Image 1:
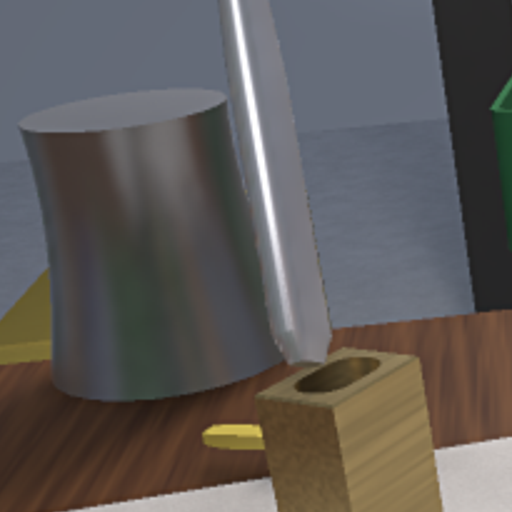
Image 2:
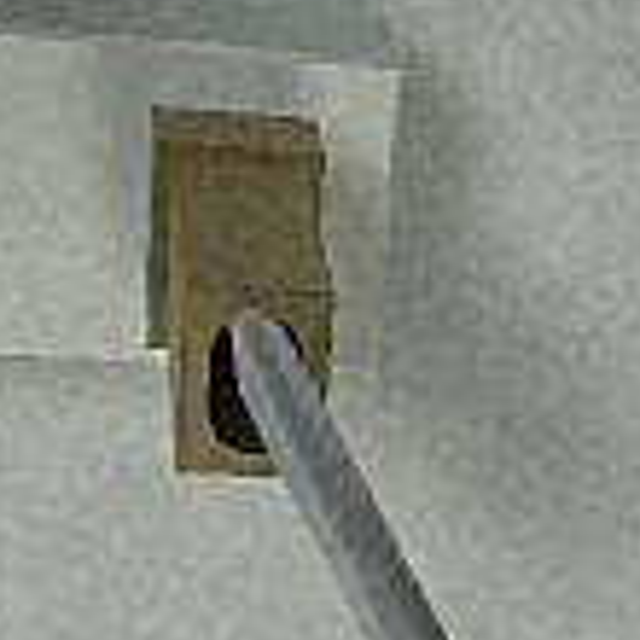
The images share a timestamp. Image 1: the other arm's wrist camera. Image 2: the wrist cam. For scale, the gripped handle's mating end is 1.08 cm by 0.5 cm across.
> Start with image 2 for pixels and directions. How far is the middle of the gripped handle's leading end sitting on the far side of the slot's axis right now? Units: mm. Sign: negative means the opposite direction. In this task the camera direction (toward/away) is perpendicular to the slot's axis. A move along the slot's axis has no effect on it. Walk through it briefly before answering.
Image 2: leading end at (247, 333), slot at (254, 385)
Image 1: leading end at (307, 364), slot at (338, 374)
Let g be the gap along the axis, d the offset away from image 2's camera, and s the offset to the right in image 2
s ≈ 0.0 mm
In image 2 it looks -4.9 mm out along the axis: 0.4 g + 0.91 d = -4.9
In image 1 it looks 2.1 mm out along the axis: 0.94 g + 0.29 d + 0.18 s = 2.1
Solving: g = 4.5 mm, d = -7.4 mm
Final answer: -7.4

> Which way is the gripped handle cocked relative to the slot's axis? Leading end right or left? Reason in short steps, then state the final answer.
Leading end at (247, 333)
30 mm back along its center line: (371, 571)
If it were straight, that would be at (267, 472)
The difference has a component of 90.4 px right
At about 11.82 px/mm, that's 90.4 / 11.82 = 7.6 mm
Its tail end leans asin(7.6 / 30) = 15° that way, so its leading end points left
Final answer: Left

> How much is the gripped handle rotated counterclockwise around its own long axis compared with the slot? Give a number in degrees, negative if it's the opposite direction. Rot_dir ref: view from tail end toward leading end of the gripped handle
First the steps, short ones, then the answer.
Across its leading end, its midline runs from (231, 337) to (262, 328)
Matched to the slot, that would run from (231, 335) to (262, 331)
So it's rolled about 13° counterclockwise
Final answer: 13

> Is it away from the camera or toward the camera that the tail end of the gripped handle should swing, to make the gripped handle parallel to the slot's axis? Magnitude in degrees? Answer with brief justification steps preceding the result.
If it were straight, the gripped handle would be seen about 23° from end-on
It's seen about 50° from end-on
Its tail end leans 50 - 23 = 27° away from the camera, so its leading end points toward the camera
Final answer: Toward, 27°
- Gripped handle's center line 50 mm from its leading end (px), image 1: (246, 18)
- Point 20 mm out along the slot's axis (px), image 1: (313, 239)
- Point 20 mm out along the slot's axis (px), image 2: (267, 475)
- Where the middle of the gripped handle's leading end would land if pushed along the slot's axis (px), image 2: (244, 315)
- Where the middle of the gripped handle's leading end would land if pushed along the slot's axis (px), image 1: (312, 394)

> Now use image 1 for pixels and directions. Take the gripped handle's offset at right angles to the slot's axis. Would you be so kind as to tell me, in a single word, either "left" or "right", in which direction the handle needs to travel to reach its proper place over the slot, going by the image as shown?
right
